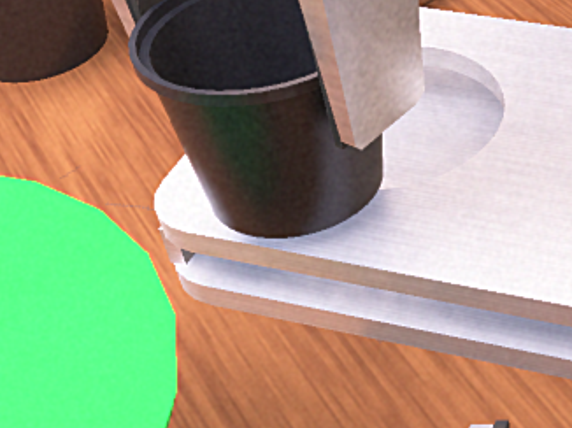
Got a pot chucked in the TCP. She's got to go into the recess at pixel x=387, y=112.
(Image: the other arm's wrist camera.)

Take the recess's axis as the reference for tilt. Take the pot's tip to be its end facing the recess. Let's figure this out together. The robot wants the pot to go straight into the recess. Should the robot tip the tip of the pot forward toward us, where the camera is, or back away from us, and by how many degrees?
Back away from us, 2.6 degrees.
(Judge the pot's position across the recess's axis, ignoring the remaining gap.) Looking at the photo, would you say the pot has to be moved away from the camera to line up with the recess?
Yes
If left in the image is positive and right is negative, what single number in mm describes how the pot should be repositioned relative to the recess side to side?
-17.3 mm
